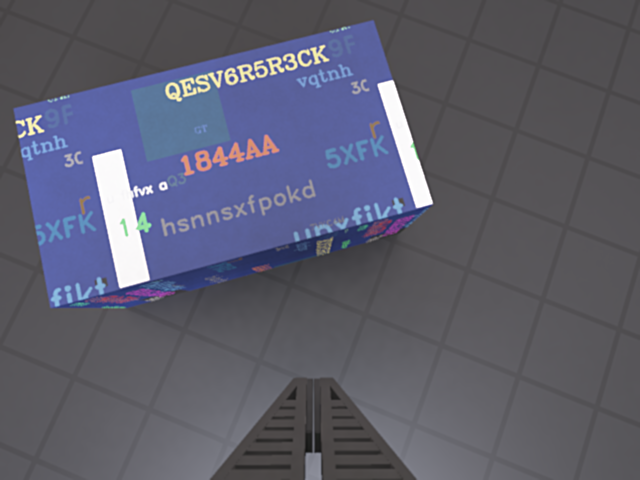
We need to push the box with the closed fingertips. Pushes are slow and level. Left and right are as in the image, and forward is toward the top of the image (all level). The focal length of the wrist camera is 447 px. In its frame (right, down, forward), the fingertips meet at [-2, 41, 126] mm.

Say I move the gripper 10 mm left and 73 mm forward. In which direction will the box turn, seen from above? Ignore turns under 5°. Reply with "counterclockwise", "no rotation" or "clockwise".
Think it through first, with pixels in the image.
The push goes from [313, 387] to [282, 138].
In the image, it goes mostly up.
The center of mass is at [235, 180]. Projected to the push's height, it's at [224, 162].
The push's line passes right of the center of mass.
Pushing up, right of the center of mass, turns it counterclockwise.
Answer: counterclockwise
